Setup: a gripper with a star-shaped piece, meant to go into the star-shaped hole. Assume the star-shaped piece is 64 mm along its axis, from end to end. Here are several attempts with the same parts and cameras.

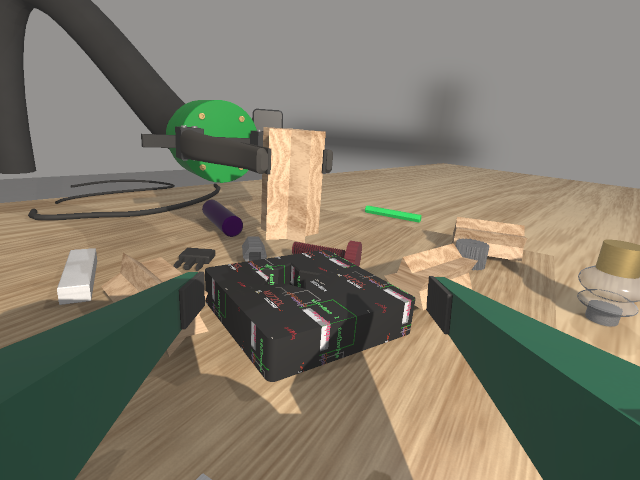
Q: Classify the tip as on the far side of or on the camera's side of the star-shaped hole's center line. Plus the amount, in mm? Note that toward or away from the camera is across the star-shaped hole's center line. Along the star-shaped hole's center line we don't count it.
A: Far side, 0.8 mm
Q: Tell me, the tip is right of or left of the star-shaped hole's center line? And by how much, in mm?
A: Left, 0.5 mm
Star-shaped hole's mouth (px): (287, 275)
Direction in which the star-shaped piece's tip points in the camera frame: [-0.07, 0.95, 0.30]

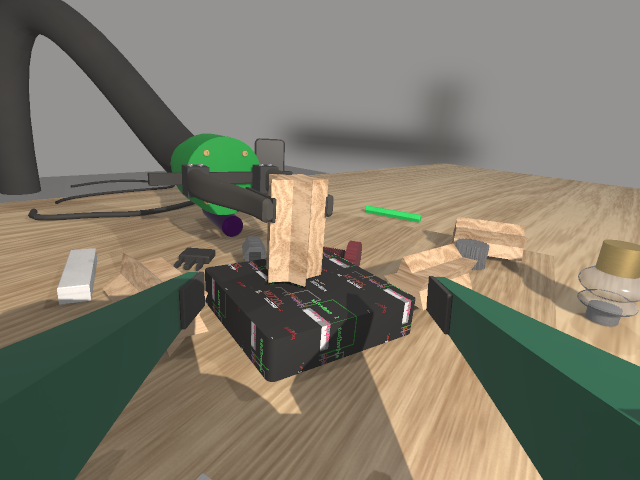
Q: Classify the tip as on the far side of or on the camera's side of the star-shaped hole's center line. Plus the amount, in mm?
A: Far side, 0.4 mm
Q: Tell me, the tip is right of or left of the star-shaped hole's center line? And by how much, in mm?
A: Right, 2.9 mm
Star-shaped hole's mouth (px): (287, 275)
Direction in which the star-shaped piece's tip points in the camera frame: [-0.07, 0.95, 0.30]

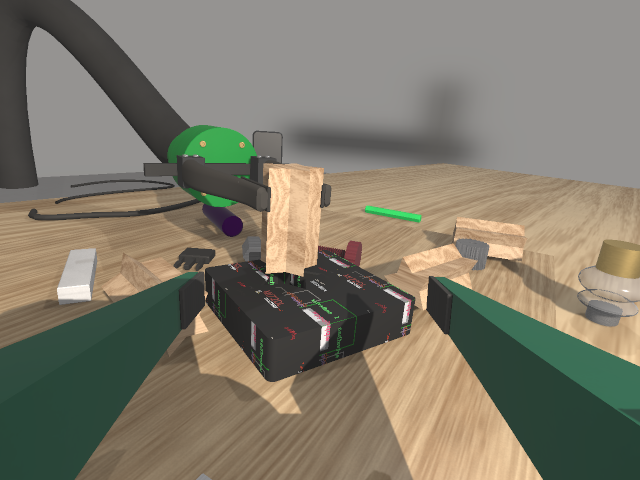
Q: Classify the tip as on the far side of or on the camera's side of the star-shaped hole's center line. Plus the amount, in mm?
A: 0.0 mm
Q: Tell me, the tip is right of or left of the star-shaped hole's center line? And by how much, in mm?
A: 0.0 mm
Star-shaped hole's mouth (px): (287, 275)
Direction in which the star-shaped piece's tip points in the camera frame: [-0.07, 0.95, 0.30]

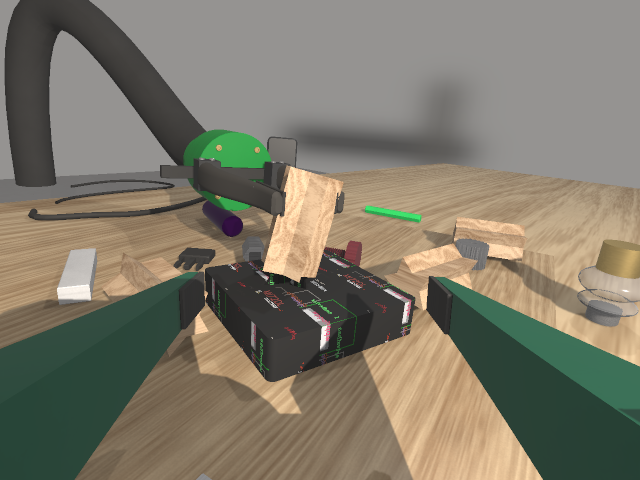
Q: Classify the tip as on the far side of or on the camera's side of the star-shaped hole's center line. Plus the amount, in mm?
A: Camera's side, 5.7 mm
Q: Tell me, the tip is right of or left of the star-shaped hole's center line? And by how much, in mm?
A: Left, 0.7 mm
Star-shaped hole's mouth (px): (287, 275)
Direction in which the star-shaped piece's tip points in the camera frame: [-0.28, 0.95, 0.16]

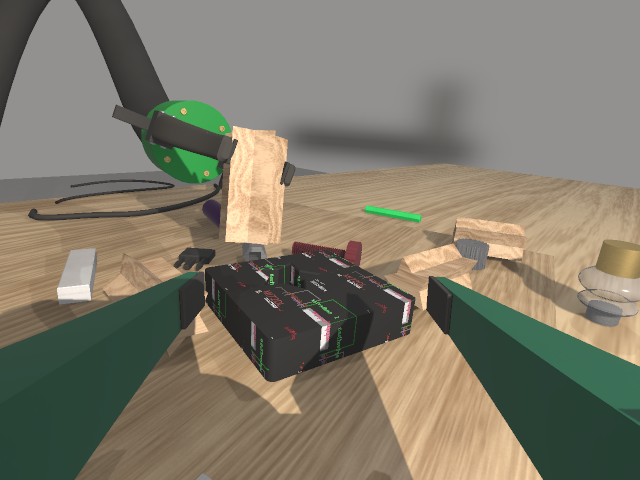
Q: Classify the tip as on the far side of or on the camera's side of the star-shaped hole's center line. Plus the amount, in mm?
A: Camera's side, 10.4 mm
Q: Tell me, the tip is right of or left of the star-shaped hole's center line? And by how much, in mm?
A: Left, 24.6 mm
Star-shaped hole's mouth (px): (287, 275)
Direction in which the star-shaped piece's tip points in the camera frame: [-0.08, 1.00, 0.05]

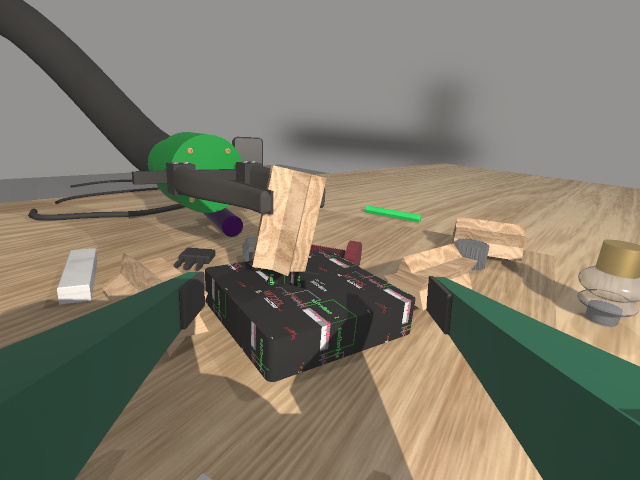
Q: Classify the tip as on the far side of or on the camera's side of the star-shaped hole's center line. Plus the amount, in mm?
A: Far side, 4.5 mm
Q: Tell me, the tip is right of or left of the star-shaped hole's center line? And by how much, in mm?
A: Left, 7.4 mm
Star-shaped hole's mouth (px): (287, 275)
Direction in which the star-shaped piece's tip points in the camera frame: [-0.22, 0.96, 0.15]

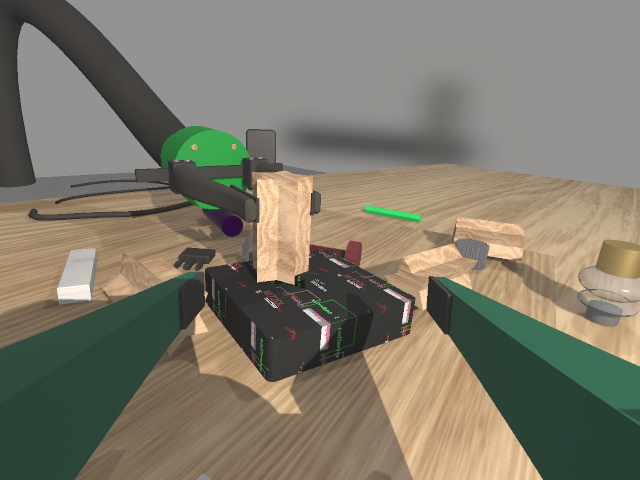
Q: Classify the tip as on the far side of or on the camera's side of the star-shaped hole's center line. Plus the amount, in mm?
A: Far side, 1.0 mm
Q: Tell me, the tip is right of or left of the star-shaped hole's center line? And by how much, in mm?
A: Left, 5.2 mm
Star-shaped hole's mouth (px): (287, 275)
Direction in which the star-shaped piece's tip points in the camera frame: [-0.06, 0.94, 0.34]

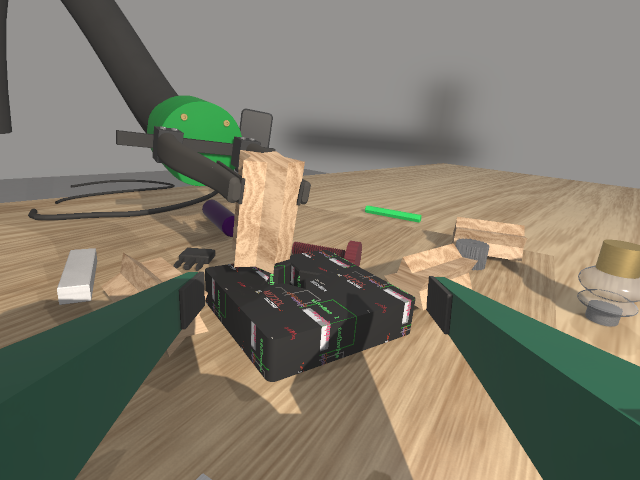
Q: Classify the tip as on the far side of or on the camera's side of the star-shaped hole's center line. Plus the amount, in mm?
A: Camera's side, 5.2 mm
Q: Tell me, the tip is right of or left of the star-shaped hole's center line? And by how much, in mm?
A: Left, 18.4 mm
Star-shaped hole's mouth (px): (287, 275)
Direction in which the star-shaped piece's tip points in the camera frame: [-0.17, 0.90, 0.41]
